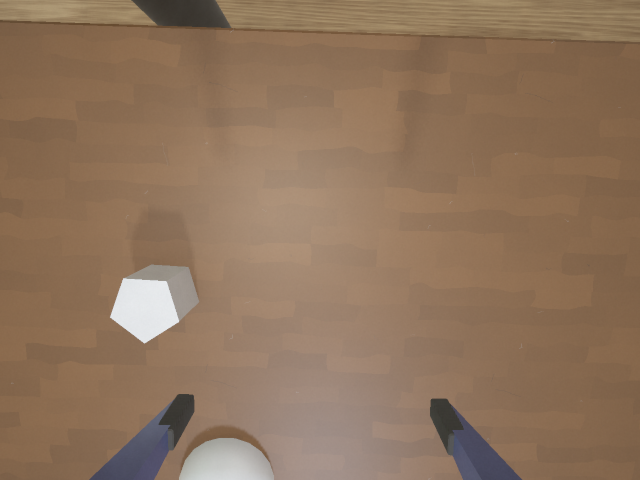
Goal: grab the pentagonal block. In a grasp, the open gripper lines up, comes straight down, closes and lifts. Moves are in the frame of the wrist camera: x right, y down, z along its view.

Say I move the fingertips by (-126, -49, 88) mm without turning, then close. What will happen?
It slips out as the fingers close.
